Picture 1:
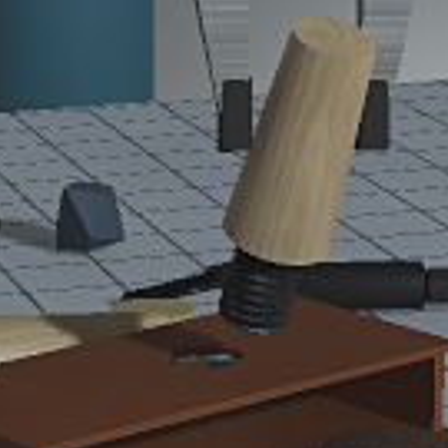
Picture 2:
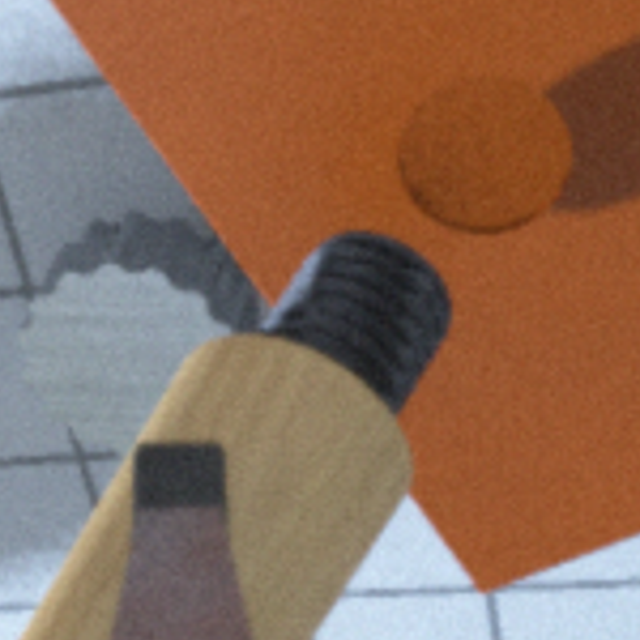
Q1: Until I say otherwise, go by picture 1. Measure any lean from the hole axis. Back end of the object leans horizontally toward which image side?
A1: Right

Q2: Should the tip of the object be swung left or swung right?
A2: It should be swung right.

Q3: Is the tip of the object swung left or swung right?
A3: It's swung left.

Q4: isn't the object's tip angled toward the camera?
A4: no

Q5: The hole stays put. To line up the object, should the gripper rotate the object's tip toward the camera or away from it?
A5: Rotate the tip 16° toward the camera.

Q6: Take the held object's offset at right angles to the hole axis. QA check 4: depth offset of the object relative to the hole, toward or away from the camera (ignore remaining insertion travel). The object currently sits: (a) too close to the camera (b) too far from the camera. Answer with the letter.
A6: a

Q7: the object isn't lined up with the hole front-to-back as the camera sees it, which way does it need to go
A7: back, away from the camera

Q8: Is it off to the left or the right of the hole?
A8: right
